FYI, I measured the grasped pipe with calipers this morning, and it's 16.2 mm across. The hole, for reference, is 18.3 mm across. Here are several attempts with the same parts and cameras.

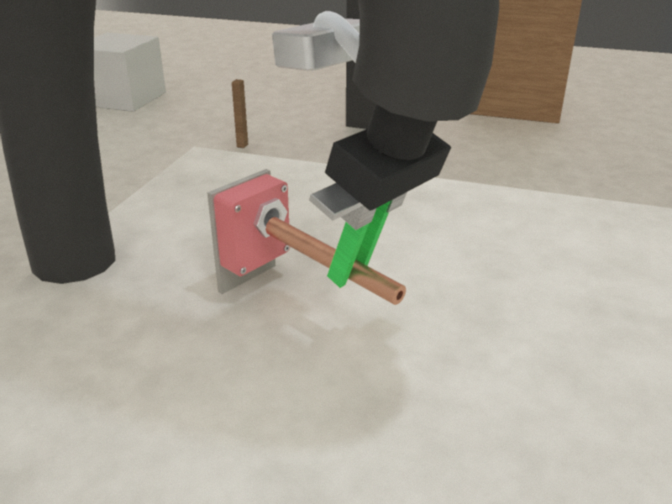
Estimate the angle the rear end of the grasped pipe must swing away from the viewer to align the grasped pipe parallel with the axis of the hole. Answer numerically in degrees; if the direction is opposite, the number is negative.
-2
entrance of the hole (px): (272, 218)
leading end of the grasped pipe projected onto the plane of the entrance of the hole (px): (263, 221)
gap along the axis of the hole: 12.1 mm

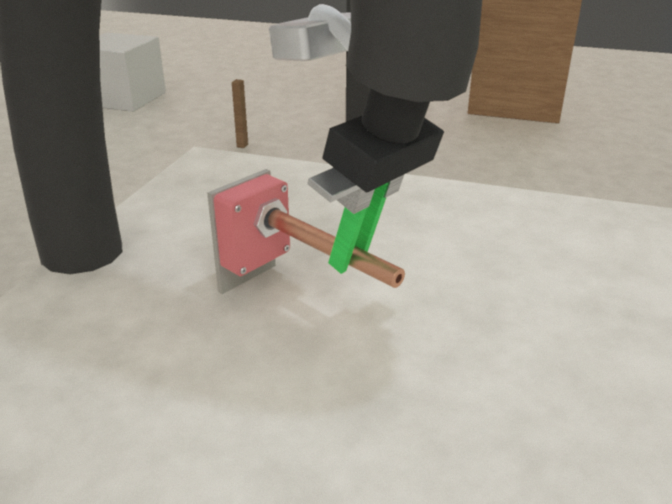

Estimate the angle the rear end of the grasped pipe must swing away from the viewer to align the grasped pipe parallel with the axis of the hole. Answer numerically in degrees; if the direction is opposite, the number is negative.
0
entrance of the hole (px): (272, 218)
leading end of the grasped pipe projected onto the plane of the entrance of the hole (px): (274, 218)
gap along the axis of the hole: 0.2 mm

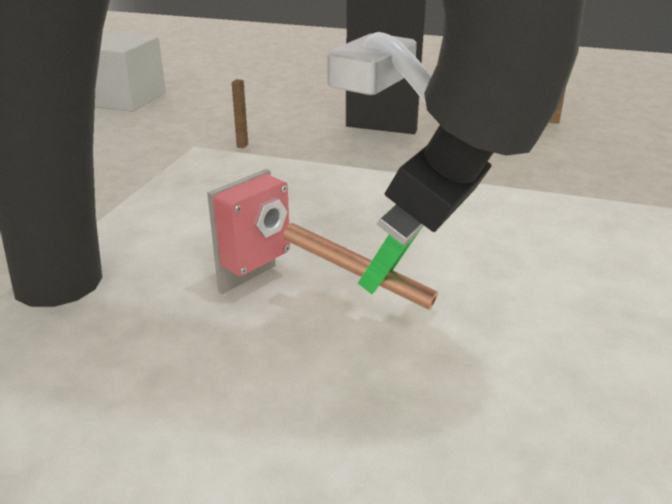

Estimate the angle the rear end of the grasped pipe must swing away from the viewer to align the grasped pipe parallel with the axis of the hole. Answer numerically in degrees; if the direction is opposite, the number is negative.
-15
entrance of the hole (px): (272, 218)
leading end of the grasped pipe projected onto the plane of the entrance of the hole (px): (271, 222)
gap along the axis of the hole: 22.4 mm

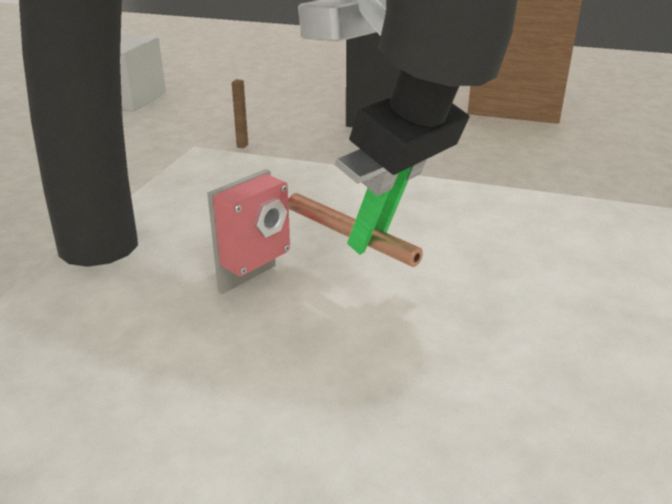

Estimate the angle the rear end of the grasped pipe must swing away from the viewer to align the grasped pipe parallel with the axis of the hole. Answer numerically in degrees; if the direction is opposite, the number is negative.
1
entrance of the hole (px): (272, 218)
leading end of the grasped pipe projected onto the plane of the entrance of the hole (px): (291, 200)
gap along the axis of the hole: 2.9 mm

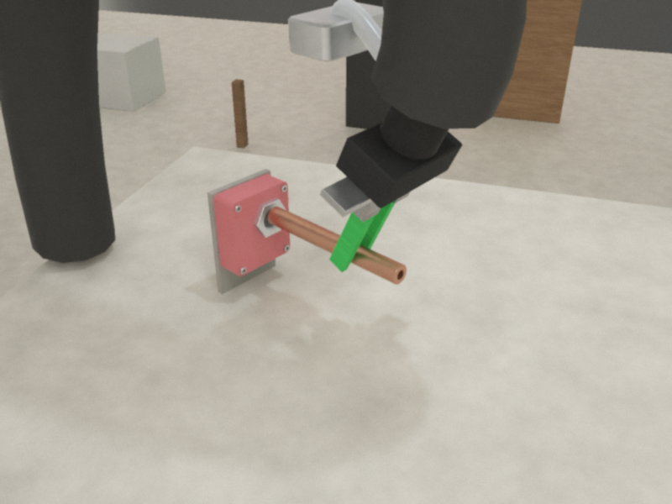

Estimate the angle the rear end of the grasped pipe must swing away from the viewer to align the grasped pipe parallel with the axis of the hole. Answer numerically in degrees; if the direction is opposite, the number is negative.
0
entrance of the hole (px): (272, 218)
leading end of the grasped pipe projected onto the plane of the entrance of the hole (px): (271, 213)
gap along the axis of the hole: 4.0 mm

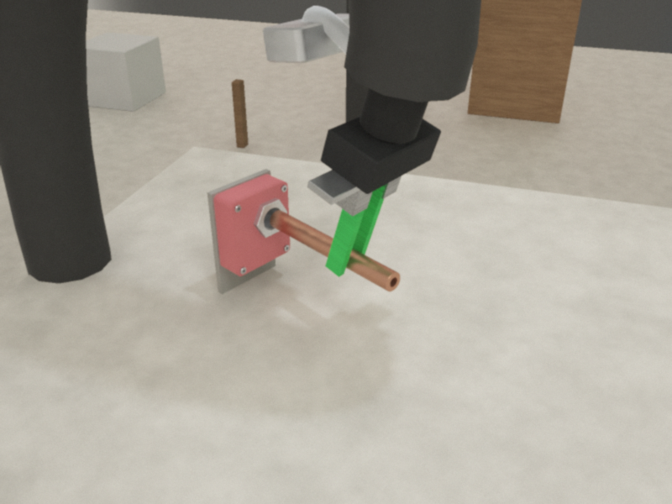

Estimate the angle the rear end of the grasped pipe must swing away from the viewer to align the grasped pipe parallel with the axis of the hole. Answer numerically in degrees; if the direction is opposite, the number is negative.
3
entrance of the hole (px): (272, 218)
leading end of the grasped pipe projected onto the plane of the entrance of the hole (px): (276, 218)
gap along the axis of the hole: 1.2 mm

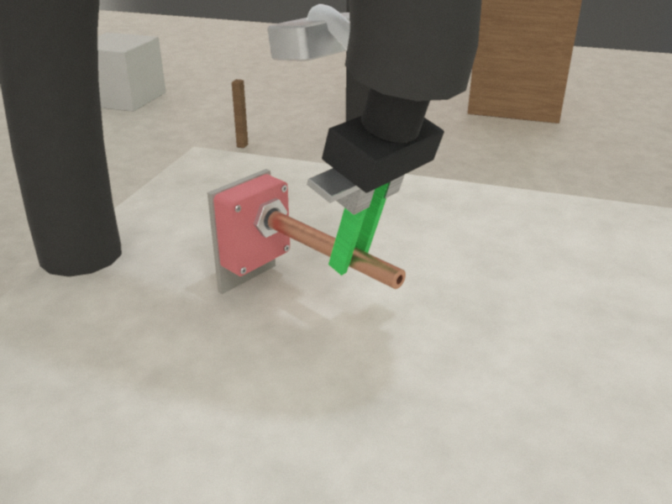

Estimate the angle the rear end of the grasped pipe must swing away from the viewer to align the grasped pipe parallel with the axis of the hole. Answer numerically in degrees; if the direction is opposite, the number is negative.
0
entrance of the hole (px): (272, 218)
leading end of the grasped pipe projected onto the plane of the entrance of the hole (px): (272, 218)
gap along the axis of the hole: 2.7 mm

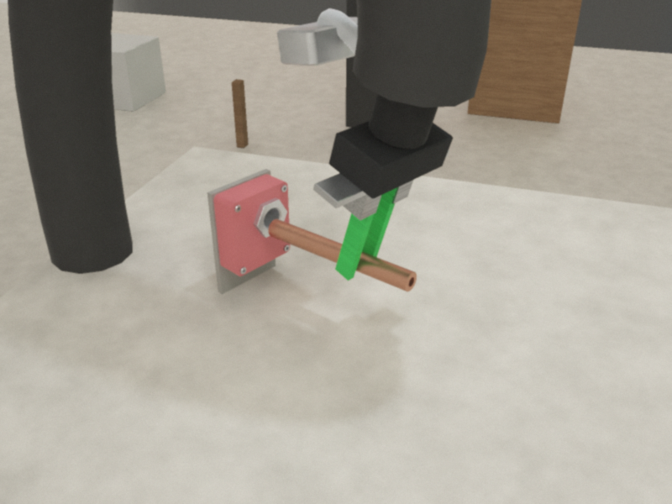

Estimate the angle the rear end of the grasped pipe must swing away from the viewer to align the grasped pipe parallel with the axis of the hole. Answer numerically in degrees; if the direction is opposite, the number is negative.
-4
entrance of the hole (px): (272, 218)
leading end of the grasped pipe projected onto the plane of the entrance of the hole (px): (267, 224)
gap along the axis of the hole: 9.6 mm
